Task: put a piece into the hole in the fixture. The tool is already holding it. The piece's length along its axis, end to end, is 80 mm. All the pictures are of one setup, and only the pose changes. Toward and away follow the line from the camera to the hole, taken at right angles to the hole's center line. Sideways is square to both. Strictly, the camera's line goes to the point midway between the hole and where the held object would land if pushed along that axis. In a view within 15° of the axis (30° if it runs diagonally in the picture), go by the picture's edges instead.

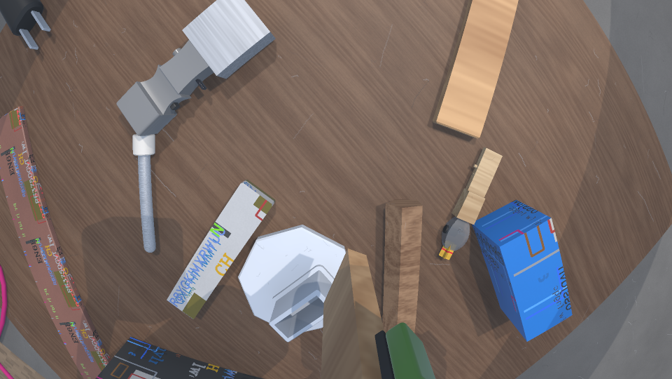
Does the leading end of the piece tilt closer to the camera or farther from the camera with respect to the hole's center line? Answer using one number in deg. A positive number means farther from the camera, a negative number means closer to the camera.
0
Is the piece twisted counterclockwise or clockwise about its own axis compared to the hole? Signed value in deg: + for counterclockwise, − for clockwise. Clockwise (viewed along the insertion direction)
29
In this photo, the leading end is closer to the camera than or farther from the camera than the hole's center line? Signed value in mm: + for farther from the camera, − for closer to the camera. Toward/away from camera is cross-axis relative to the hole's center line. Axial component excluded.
-29.8
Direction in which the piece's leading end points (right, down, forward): [-0.01, -0.20, 0.98]

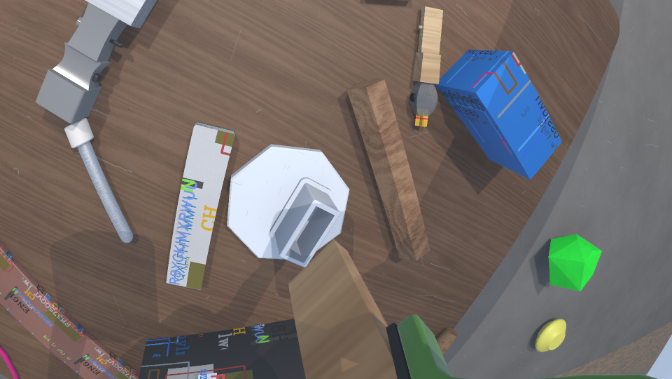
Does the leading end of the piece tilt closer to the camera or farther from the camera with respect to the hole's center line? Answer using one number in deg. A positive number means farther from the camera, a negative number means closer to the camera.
5
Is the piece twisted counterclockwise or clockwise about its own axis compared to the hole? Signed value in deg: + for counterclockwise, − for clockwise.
-13
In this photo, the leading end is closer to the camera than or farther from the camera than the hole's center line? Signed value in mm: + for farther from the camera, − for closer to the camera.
-1.6
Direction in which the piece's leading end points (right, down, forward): [-0.20, -0.27, 0.94]

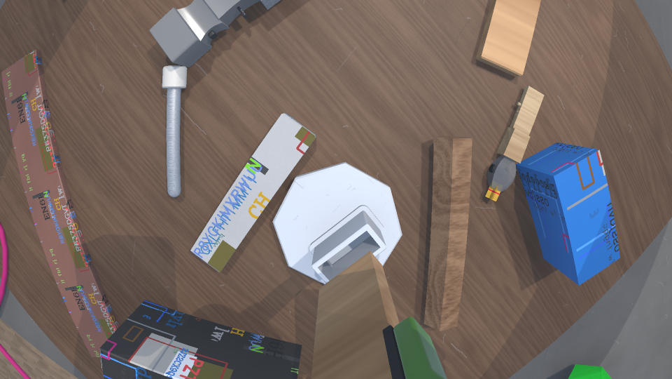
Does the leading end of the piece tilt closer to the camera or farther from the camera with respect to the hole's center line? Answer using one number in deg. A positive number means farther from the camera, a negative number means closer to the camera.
0
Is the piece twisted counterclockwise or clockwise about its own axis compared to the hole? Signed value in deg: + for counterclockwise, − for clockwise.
0
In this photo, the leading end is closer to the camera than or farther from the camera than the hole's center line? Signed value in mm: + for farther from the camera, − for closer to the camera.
0.0
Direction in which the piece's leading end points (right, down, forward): [0.00, -0.20, 0.98]

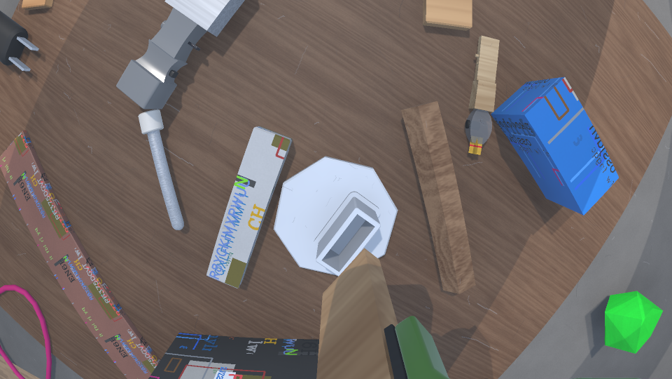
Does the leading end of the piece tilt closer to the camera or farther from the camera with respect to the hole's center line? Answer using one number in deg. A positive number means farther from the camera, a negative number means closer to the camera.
0
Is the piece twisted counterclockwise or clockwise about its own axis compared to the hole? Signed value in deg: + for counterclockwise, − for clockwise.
-4
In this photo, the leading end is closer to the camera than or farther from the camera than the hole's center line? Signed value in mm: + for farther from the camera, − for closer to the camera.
3.2
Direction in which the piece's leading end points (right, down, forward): [0.00, -0.20, 0.98]

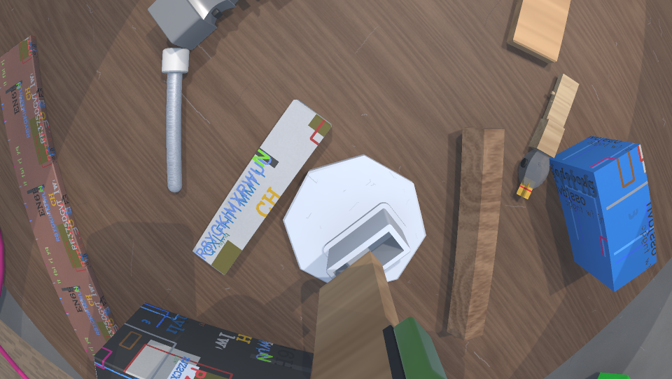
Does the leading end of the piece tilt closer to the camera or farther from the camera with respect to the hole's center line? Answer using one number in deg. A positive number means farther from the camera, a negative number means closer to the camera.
1
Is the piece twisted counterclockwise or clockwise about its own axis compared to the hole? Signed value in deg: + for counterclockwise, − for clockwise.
1
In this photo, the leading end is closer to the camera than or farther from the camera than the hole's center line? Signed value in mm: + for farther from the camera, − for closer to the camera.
4.1
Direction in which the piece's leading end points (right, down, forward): [0.00, -0.20, 0.98]

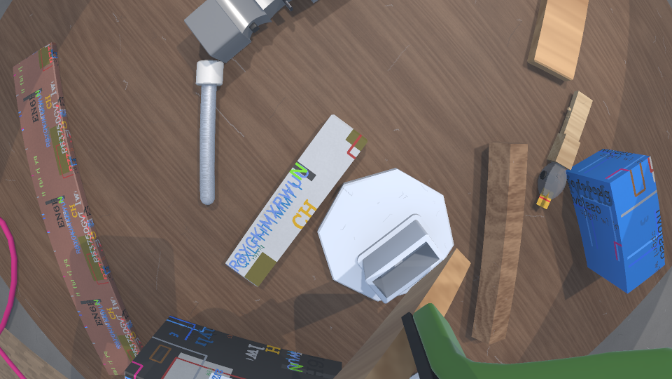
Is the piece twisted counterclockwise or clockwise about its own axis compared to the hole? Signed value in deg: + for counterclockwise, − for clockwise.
11
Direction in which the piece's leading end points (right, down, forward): [0.50, -0.18, 0.85]

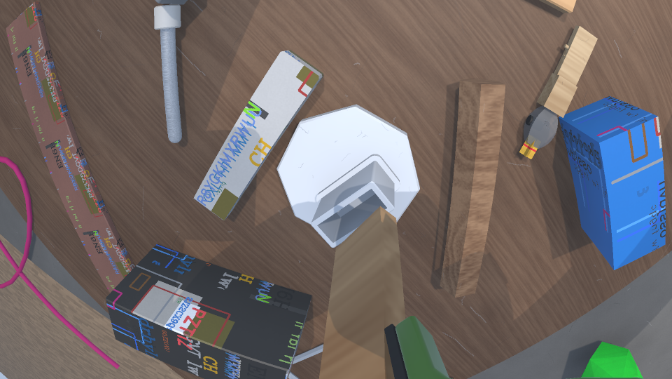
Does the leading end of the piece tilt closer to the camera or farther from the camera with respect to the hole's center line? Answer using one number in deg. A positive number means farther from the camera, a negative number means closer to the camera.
-4
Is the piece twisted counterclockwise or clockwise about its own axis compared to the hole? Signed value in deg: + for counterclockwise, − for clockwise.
11
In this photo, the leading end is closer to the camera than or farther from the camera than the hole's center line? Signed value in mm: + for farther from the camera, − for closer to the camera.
0.1
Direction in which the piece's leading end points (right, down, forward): [0.08, -0.49, 0.87]

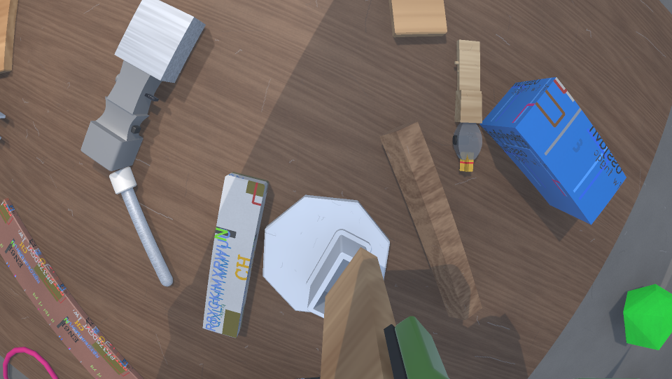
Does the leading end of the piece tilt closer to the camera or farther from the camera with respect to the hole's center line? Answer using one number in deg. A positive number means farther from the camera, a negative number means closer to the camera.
0
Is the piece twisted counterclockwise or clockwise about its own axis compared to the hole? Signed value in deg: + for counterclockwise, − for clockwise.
-4
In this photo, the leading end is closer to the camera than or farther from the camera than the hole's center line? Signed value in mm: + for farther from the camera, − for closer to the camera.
-9.8
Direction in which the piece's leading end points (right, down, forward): [0.00, -0.20, 0.98]
